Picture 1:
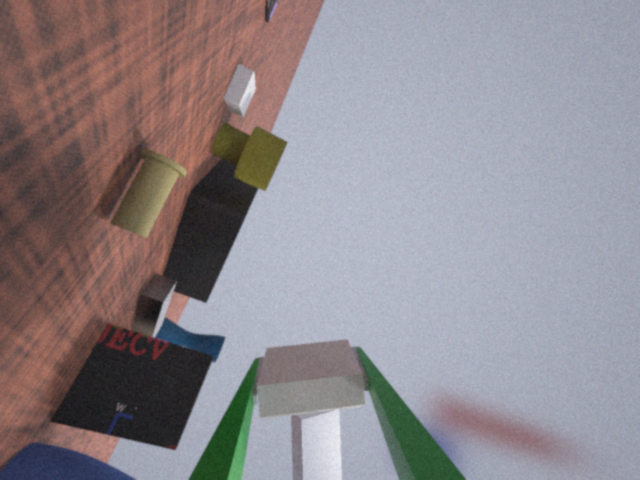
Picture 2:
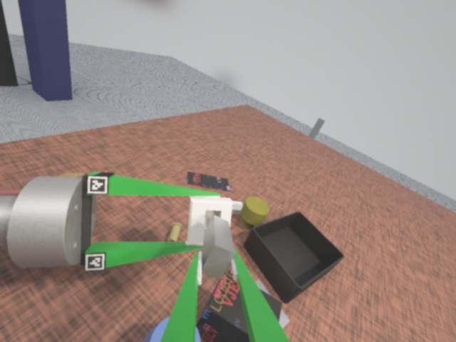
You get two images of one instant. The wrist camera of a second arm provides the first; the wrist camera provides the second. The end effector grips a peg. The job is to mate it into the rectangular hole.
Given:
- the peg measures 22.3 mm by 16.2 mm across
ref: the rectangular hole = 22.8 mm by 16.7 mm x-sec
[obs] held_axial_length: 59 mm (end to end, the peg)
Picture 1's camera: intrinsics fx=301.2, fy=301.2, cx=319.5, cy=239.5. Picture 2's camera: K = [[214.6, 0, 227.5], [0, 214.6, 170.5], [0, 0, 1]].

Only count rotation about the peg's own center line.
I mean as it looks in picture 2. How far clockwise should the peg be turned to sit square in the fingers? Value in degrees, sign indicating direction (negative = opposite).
-30.7
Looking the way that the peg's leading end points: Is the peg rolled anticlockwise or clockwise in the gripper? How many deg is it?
30.7° clockwise
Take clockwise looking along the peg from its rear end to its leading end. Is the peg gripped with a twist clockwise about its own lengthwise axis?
Yes
